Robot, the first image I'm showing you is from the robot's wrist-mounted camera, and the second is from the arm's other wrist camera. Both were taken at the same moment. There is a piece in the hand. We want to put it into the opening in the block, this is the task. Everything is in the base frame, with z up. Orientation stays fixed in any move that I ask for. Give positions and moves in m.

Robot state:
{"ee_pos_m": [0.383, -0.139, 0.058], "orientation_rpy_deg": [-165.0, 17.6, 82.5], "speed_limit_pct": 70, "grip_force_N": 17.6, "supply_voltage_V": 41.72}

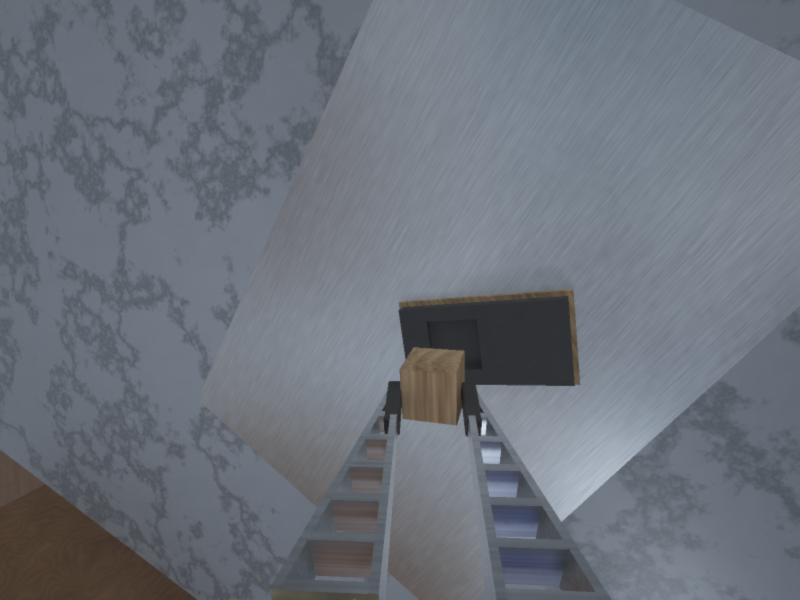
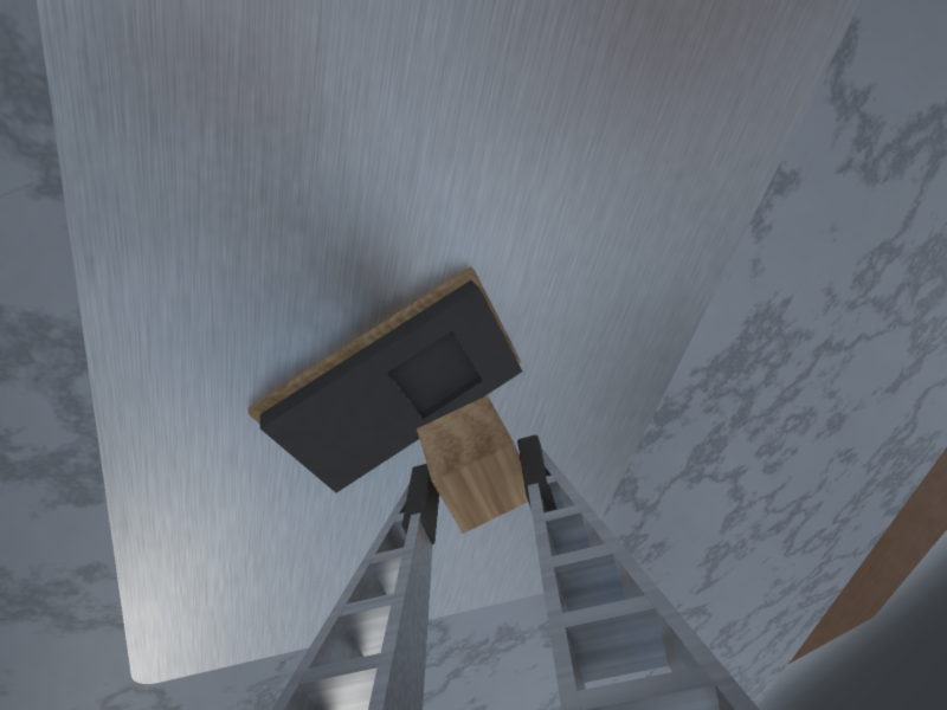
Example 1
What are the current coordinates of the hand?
[0.383, -0.139, 0.058]
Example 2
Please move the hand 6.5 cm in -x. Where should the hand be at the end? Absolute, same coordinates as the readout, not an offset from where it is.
[0.318, -0.139, 0.058]
